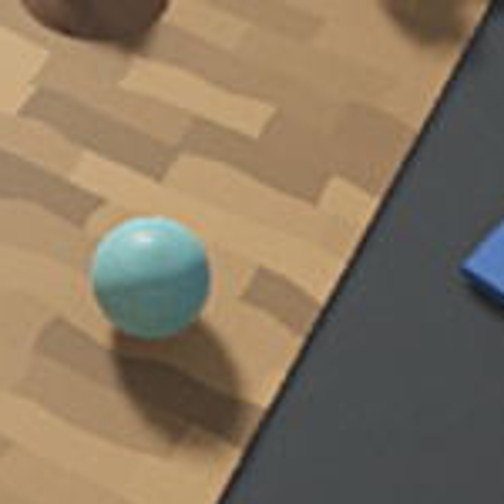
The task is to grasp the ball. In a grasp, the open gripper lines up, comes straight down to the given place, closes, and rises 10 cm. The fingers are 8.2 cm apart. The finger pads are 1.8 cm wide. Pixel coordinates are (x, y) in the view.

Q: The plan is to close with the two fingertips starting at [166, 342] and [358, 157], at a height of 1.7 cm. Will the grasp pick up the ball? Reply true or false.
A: false
